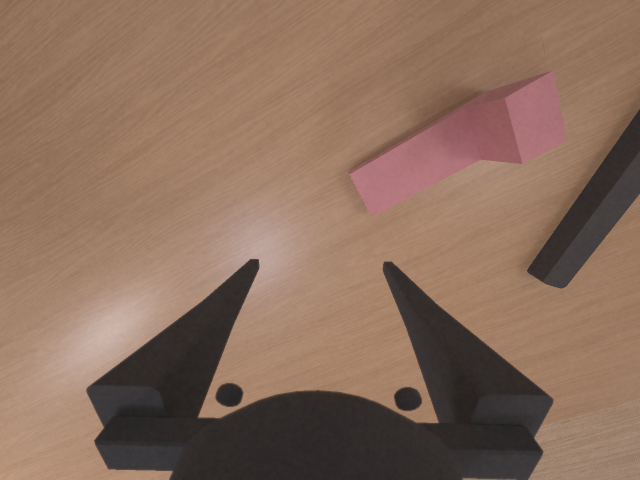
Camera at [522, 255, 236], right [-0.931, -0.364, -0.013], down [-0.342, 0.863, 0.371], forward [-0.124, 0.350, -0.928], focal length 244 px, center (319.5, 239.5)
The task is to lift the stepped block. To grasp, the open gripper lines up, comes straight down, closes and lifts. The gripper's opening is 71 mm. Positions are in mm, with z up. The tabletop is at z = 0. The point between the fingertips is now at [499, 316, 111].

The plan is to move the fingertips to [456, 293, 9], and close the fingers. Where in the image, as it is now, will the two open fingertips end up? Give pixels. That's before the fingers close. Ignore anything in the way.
[336, 209] and [410, 211]

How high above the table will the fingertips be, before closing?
9 mm

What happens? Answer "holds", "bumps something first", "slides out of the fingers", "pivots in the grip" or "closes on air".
slides out of the fingers

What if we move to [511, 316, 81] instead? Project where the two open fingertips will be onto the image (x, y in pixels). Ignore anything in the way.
[253, 237] and [358, 239]

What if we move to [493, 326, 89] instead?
[272, 264] and [377, 266]

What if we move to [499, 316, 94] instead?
[265, 251] and [376, 253]

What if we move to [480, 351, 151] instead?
[257, 375] and [405, 378]

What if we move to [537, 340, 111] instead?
[186, 277] and [306, 279]

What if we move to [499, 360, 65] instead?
[258, 282] and [345, 284]

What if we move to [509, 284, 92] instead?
[266, 200] and [385, 202]
